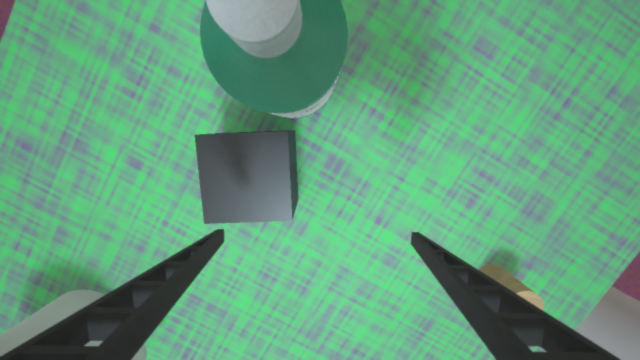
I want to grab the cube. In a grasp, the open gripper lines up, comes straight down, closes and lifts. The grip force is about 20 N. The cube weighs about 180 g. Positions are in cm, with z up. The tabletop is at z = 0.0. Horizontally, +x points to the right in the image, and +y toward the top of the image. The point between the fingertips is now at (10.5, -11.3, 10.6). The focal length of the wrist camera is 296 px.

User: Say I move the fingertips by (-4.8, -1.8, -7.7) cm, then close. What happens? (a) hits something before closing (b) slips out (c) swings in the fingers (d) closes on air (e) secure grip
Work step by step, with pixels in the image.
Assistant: Open fingertips: (195, 221) and (317, 223)
Their height above the table: 2.9 cm
Way in: clear.
Between the pads: nothing. They close 0.5 cm to the side of it.
Answer: d

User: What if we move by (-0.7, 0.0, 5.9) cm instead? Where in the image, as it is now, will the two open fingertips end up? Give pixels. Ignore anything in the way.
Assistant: (139, 305) and (444, 310)

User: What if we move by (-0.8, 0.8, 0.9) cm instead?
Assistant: (198, 226) and (400, 229)

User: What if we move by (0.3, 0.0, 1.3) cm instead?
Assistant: (222, 245) and (425, 248)

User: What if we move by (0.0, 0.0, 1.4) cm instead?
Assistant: (215, 245) and (420, 248)

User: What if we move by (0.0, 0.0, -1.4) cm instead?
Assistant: (233, 226) and (403, 228)

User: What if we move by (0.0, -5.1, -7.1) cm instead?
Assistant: (257, 264) and (379, 266)

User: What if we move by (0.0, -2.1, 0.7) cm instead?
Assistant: (222, 280) and (412, 283)
